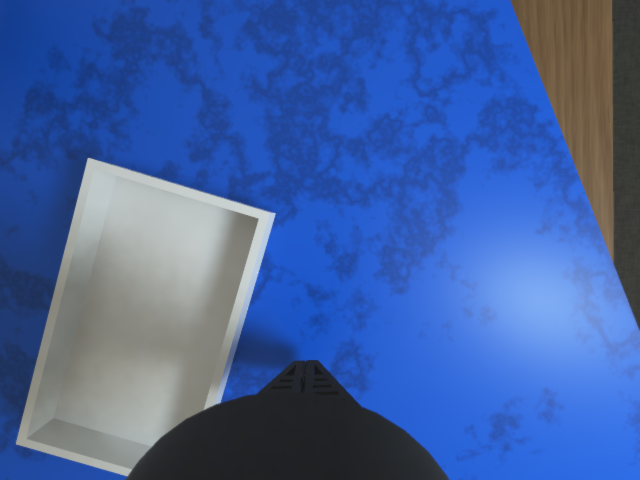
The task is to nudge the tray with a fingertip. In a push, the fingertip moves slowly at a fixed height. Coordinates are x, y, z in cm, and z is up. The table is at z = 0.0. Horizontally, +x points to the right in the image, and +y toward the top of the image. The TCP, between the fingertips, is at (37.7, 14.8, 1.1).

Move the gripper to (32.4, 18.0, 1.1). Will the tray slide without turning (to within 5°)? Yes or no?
No

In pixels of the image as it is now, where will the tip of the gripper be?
(195, 305)
